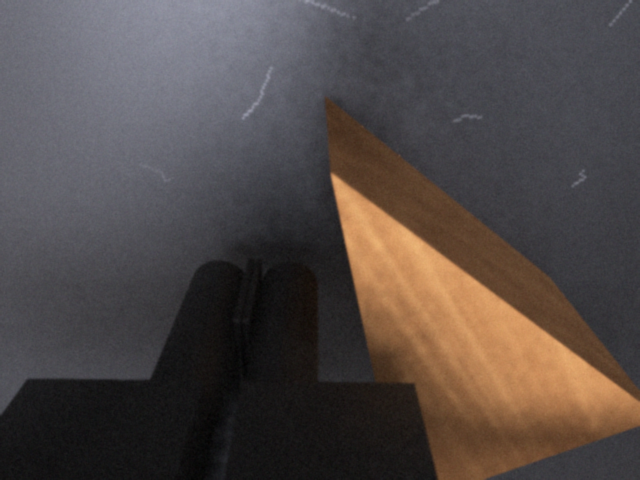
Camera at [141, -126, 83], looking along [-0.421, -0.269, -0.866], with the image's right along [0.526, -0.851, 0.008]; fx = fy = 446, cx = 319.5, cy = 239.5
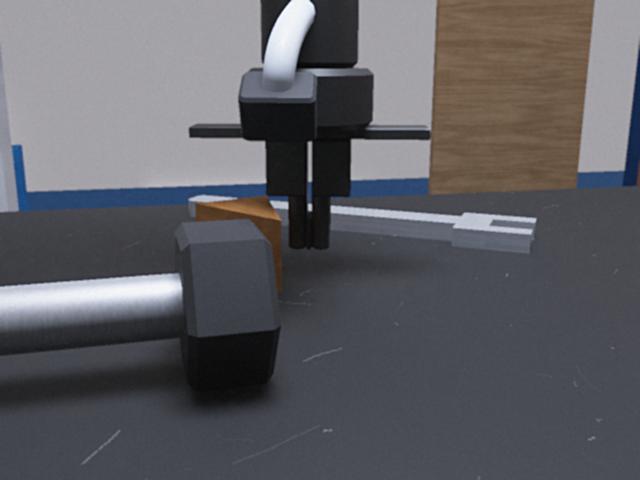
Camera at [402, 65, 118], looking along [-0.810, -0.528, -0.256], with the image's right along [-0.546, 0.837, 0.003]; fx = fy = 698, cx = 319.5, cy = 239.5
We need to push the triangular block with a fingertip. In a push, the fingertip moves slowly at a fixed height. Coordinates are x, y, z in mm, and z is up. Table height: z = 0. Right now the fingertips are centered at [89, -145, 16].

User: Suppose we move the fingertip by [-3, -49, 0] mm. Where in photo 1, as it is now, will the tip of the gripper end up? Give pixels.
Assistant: [446, 405]

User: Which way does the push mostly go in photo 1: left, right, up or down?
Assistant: right

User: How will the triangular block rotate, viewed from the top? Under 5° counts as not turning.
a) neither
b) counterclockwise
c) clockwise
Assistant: b

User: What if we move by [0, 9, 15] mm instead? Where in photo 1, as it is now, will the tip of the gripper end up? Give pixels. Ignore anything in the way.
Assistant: [196, 343]

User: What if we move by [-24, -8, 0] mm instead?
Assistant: [238, 395]

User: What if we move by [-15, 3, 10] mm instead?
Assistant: [201, 390]

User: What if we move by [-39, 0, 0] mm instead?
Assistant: [177, 423]
